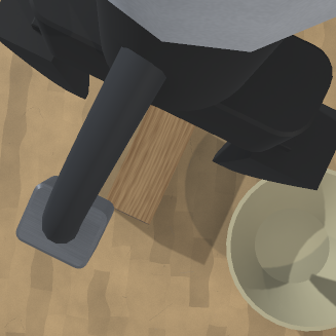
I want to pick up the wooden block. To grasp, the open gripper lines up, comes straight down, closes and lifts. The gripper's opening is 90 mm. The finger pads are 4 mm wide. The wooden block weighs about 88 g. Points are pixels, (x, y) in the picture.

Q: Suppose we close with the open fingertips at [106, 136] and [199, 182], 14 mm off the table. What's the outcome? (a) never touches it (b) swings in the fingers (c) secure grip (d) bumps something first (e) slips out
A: c
